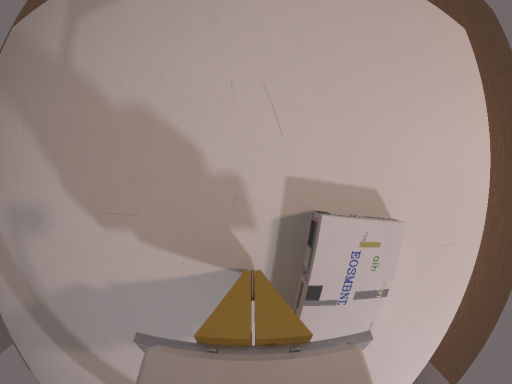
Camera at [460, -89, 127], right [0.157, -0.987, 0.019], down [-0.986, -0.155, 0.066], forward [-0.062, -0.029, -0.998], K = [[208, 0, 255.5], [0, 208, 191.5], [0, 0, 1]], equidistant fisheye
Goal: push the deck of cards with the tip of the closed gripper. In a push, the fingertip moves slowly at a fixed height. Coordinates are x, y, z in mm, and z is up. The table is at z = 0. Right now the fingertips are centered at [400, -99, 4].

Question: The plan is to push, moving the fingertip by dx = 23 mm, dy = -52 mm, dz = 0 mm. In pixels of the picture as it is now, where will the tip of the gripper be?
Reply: [335, 249]

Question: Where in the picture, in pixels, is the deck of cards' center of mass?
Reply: [348, 281]

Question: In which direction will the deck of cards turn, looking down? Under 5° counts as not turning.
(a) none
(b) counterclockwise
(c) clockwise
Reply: c
